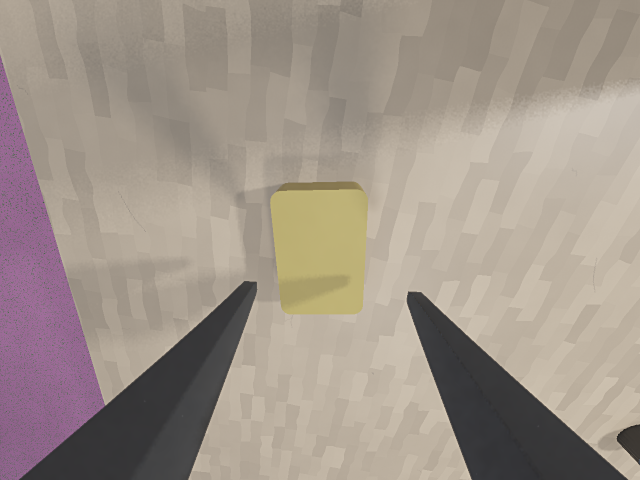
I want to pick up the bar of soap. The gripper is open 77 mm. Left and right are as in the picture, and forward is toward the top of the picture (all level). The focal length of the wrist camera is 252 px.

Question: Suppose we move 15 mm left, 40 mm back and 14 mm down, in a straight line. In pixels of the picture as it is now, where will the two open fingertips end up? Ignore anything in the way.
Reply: (244, 327) and (367, 335)

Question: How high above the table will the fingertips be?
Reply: 39 mm

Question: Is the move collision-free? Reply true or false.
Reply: true
